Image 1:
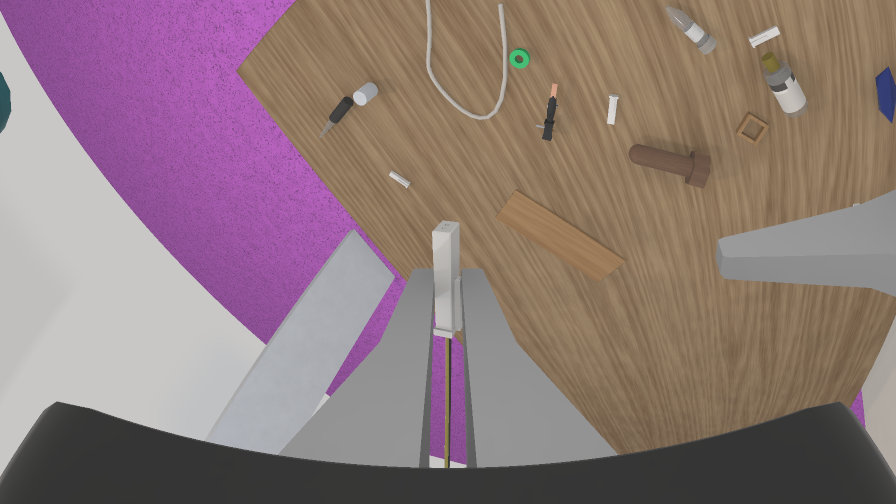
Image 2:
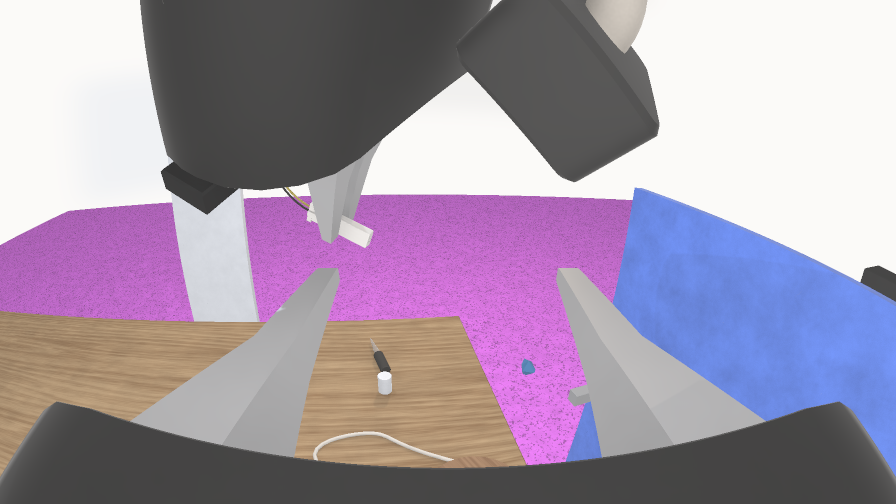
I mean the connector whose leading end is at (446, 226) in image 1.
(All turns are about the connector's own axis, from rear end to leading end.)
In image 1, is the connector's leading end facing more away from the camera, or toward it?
toward
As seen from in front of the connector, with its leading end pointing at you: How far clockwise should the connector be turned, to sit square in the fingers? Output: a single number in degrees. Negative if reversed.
-19.0
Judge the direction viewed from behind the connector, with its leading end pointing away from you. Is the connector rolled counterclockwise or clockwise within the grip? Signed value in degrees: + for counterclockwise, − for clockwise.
19.0
